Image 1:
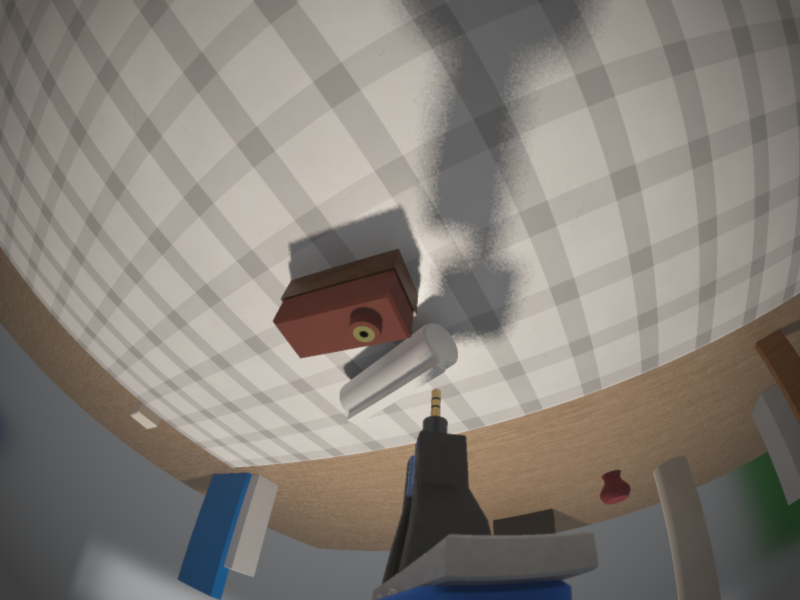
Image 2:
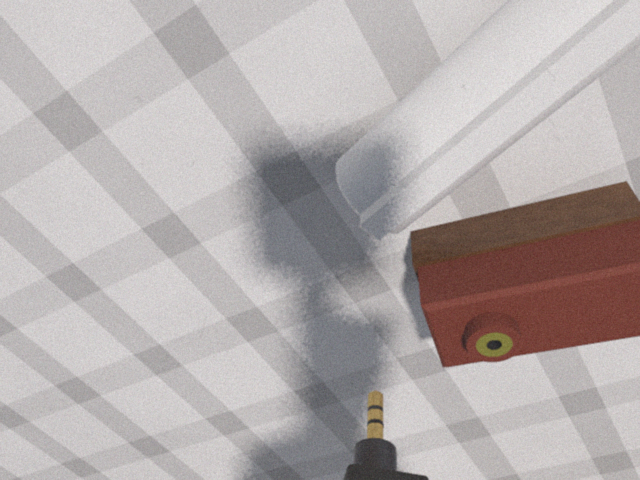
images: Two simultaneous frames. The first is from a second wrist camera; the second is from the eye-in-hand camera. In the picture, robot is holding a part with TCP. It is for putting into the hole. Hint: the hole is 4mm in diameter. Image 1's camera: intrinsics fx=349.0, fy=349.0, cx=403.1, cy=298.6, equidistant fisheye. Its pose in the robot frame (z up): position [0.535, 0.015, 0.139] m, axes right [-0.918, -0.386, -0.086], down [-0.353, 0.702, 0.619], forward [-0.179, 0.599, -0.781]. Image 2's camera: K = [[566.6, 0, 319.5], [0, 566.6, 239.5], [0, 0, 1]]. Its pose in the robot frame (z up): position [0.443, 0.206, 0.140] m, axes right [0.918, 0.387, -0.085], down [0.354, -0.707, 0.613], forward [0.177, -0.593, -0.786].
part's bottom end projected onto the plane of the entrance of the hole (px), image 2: [376, 322]
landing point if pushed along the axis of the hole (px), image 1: [437, 348]
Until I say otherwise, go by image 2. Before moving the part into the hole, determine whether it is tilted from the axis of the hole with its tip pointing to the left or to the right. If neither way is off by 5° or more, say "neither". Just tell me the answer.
neither
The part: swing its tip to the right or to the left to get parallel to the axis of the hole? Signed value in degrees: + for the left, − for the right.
0
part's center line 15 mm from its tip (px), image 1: [435, 424]
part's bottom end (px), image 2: [375, 394]
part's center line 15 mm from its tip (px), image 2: [375, 454]
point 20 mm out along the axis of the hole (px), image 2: [507, 410]
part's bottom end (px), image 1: [436, 390]
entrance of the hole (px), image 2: [494, 344]
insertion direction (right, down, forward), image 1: [0.09, -0.62, 0.78]
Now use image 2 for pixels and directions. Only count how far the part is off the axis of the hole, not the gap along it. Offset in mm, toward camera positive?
11.3 mm
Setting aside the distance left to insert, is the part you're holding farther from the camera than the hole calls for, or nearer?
Nearer
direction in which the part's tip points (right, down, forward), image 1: [0.09, -0.62, 0.78]
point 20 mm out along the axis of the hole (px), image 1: [355, 371]
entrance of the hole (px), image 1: [363, 334]
